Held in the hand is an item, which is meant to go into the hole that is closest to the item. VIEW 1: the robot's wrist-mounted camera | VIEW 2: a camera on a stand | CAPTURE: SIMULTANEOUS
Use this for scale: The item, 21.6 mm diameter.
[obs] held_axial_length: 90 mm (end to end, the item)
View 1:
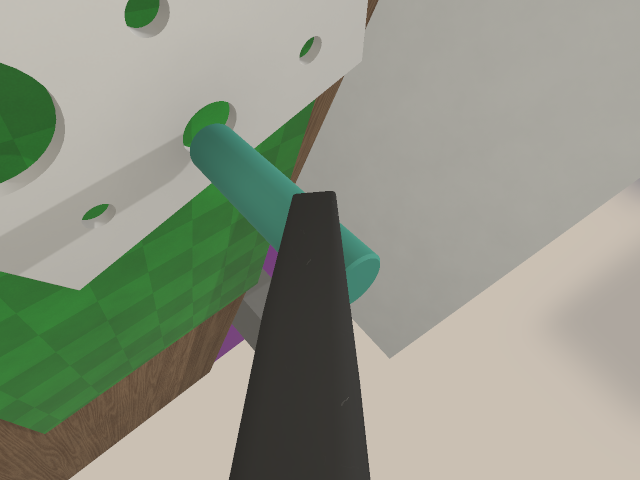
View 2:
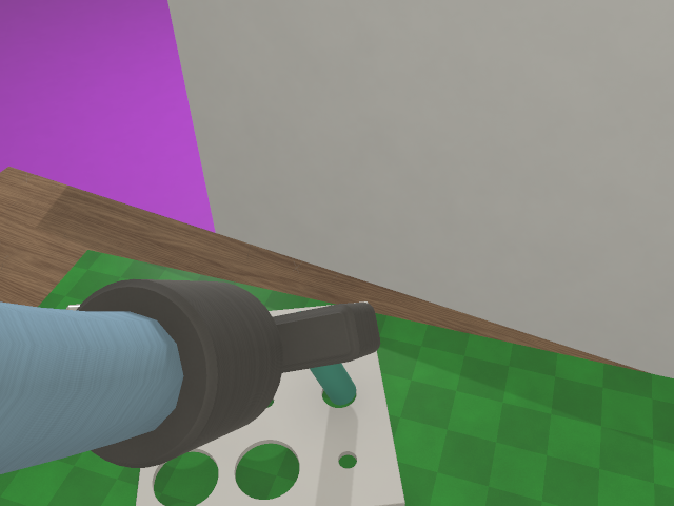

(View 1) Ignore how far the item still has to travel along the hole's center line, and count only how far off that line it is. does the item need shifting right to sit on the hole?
yes
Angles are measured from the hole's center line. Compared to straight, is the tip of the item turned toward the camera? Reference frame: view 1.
No
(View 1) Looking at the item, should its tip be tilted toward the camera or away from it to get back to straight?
toward
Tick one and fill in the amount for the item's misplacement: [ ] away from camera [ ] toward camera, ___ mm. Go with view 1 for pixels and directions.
Away from camera, 2.1 mm
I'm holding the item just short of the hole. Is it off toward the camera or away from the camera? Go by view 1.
It's off away from the camera.
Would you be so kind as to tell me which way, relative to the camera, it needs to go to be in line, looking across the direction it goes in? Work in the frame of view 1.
Toward the camera
